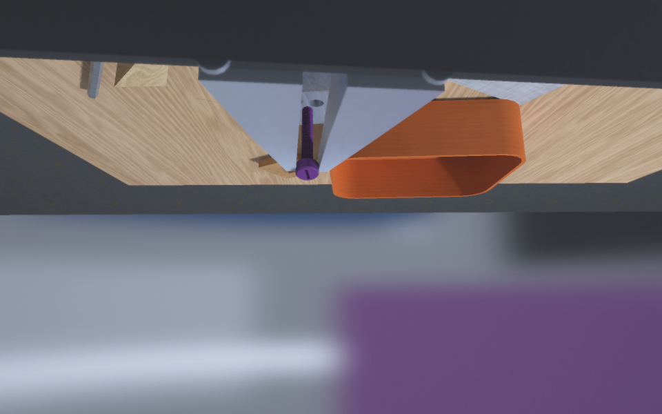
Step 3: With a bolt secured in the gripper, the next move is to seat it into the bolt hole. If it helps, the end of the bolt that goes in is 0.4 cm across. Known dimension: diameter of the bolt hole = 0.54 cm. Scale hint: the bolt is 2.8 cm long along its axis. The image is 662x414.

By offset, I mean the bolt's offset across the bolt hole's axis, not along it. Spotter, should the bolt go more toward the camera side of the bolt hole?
No
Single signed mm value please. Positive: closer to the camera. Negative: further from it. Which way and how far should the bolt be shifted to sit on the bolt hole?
-1
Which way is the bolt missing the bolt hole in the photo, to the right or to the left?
It's missing it to the left.
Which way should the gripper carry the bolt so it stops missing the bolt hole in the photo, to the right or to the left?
It should carry it to the right.
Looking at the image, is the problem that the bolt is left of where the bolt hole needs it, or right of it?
It's left of it.
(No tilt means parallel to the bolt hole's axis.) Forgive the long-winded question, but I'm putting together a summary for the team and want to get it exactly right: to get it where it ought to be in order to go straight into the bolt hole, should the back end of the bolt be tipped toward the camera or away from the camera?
Away
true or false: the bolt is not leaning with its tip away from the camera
false
